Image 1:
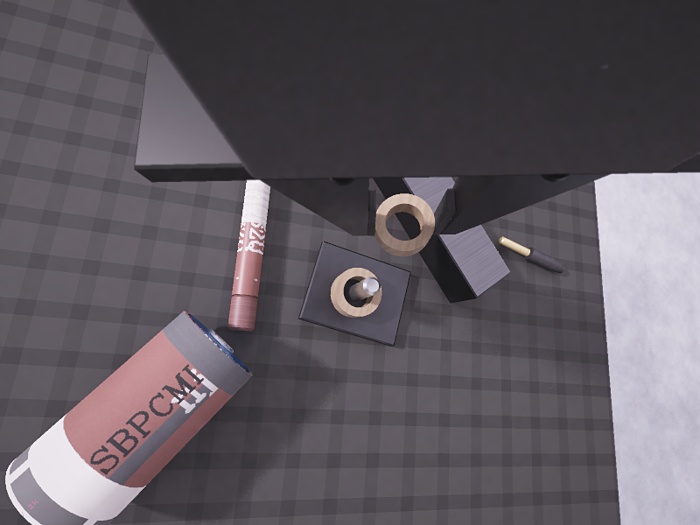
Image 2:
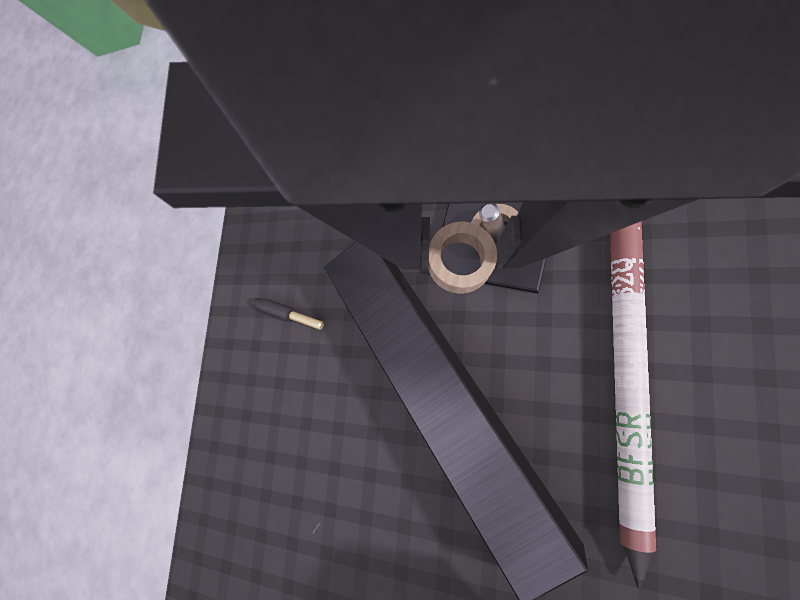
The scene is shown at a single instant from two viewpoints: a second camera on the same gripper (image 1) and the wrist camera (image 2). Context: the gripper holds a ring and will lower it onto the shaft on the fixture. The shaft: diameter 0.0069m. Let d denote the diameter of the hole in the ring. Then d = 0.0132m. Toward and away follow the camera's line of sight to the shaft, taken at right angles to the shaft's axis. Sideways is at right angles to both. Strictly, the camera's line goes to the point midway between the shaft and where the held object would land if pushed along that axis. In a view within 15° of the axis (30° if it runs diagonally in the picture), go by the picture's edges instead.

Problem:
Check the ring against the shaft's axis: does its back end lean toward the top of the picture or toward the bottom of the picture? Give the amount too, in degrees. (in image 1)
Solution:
9° up
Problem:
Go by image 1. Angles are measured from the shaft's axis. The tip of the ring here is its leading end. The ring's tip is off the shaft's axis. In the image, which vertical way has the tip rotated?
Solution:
Down
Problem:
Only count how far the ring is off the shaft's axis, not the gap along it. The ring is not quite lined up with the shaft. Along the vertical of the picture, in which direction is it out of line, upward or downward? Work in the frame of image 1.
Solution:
Upward
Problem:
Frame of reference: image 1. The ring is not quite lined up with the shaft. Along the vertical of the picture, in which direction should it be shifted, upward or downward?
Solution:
Downward
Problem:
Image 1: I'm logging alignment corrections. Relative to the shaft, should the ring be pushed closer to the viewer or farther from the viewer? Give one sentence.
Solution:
It should be pushed closer to the viewer.
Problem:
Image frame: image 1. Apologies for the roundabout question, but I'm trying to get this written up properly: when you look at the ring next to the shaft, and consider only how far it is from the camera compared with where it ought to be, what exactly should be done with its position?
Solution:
Move it closer to the camera
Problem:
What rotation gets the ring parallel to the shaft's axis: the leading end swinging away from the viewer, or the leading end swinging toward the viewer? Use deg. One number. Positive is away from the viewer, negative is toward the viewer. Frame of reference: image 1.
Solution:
-16
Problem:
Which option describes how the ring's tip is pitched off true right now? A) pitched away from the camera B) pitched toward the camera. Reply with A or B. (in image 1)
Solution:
A
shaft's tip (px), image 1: (372, 285)
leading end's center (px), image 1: (402, 229)
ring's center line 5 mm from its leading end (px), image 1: (403, 224)
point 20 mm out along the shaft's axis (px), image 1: (393, 276)
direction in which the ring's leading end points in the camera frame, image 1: [0.03, 0.19, 0.98]
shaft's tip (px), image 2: (488, 211)
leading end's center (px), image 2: (459, 262)
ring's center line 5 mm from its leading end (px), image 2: (461, 257)
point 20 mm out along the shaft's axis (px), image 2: (478, 184)
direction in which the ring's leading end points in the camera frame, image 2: [0.03, 0.19, 0.98]
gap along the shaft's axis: 8.8 mm
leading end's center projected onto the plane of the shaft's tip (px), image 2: (465, 269)
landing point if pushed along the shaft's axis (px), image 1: (393, 235)
